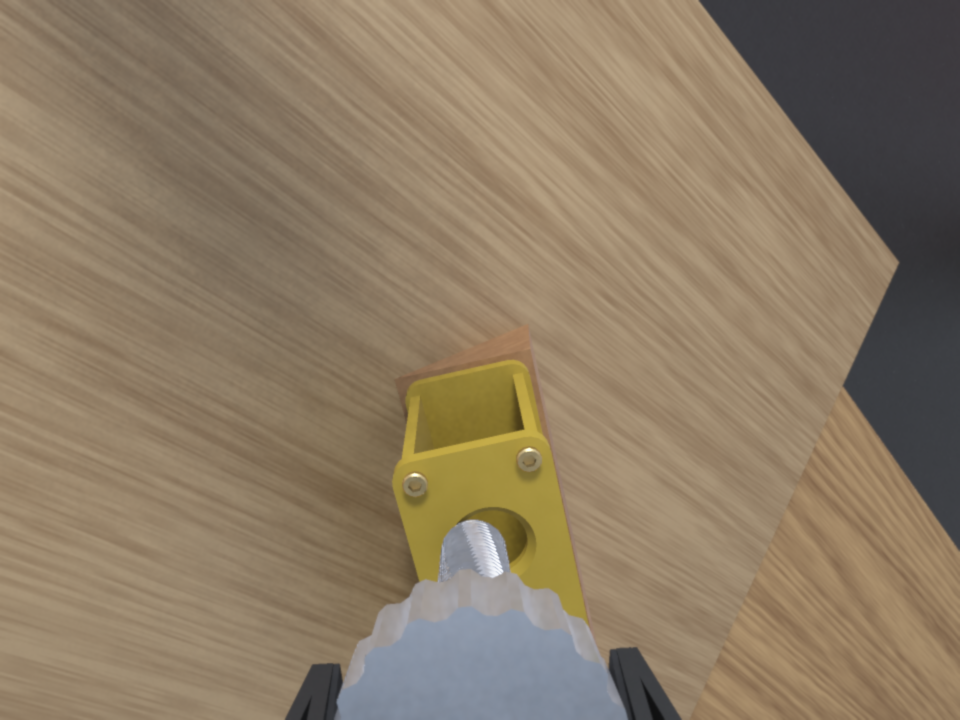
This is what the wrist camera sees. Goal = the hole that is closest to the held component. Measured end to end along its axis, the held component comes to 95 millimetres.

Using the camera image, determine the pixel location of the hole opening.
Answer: (492, 546)

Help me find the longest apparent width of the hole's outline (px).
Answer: 72 px

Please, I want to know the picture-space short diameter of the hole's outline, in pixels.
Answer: 63 px

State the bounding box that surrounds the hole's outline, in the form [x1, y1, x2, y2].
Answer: [456, 514, 528, 577]

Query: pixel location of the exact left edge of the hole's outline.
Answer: (456, 548)

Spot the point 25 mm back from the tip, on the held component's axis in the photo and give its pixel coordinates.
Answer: (474, 582)

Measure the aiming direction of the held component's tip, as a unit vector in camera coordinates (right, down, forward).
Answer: [-0.02, -0.04, 1.00]

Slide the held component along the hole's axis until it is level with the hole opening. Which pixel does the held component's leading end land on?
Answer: (473, 546)

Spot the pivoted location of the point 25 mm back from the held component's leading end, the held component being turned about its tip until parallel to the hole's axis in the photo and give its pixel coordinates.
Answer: (476, 612)

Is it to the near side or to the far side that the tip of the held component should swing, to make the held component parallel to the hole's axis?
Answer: Near side

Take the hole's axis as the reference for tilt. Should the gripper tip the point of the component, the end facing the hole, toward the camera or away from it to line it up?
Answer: Toward the camera
